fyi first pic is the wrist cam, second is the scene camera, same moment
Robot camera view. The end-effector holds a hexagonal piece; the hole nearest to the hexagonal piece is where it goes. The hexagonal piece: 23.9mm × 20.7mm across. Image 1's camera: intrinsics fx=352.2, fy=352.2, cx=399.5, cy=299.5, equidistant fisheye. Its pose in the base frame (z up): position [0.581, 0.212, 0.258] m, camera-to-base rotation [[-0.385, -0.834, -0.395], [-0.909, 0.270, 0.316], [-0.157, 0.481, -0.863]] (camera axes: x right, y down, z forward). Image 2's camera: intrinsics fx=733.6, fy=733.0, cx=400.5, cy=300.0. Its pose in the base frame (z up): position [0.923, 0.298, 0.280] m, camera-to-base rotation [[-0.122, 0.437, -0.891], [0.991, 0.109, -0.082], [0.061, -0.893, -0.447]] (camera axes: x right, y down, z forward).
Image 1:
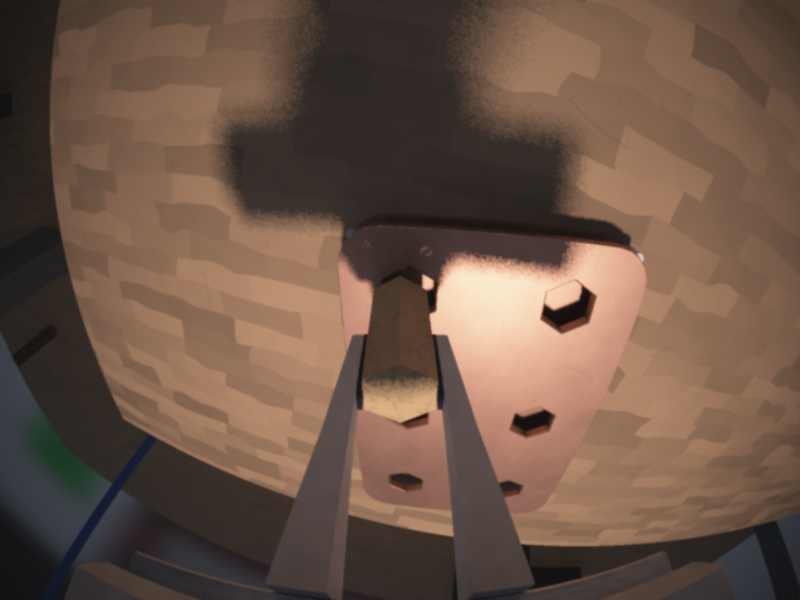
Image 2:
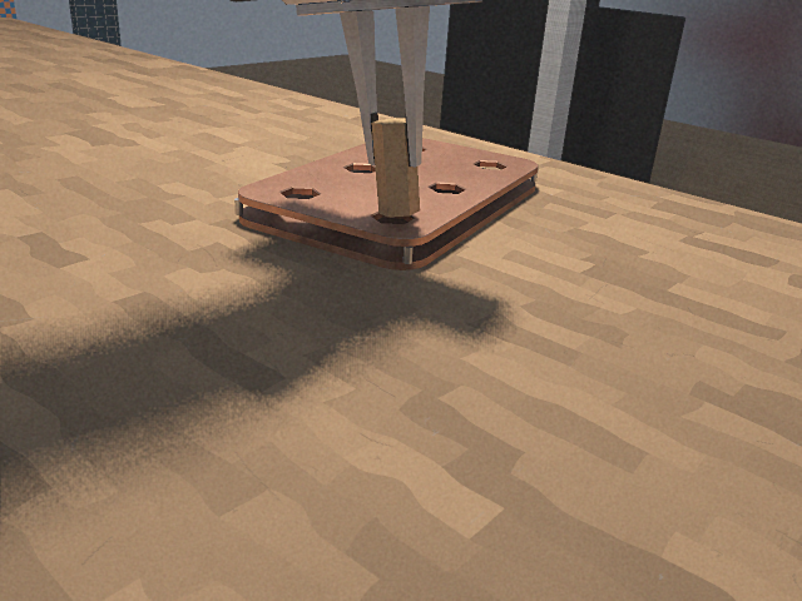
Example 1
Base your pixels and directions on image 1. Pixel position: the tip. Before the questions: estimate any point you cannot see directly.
[400, 302]
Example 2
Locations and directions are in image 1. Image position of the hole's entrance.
[409, 295]
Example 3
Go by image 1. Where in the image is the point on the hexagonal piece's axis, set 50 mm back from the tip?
[400, 392]
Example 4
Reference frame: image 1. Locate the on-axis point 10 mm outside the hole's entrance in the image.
[405, 307]
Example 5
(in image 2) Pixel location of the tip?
[399, 212]
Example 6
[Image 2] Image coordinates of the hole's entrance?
[392, 216]
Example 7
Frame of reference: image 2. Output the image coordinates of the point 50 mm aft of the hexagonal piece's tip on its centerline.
[393, 123]
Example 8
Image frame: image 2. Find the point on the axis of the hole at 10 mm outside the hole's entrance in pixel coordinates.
[393, 200]
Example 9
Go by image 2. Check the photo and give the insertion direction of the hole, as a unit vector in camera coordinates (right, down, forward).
[-0.06, 0.89, 0.45]
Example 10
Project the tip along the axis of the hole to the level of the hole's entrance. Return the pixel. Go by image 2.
[399, 217]
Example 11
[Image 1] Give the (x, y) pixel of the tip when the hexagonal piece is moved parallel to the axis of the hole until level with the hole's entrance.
[401, 298]
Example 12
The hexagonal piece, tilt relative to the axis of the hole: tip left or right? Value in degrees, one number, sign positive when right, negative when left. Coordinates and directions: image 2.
+7.3
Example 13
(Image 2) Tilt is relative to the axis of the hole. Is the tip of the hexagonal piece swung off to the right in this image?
Yes.
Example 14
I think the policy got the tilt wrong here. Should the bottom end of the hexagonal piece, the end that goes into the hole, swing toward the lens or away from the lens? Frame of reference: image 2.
away
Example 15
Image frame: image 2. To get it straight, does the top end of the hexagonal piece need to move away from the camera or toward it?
Toward
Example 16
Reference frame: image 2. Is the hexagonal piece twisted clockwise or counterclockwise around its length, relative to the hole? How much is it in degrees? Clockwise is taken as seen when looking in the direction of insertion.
0.0 degrees
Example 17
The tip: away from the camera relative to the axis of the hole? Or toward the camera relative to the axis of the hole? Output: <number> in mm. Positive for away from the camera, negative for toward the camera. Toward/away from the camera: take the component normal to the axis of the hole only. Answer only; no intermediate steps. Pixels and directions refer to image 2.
+0.1
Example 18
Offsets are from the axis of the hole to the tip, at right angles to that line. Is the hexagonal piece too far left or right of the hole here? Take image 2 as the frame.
right
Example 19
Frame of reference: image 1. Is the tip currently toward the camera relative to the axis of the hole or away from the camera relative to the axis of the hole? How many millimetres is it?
away, 2.7 mm
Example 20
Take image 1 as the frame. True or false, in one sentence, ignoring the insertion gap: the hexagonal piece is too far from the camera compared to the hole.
True, it is too far from the camera.
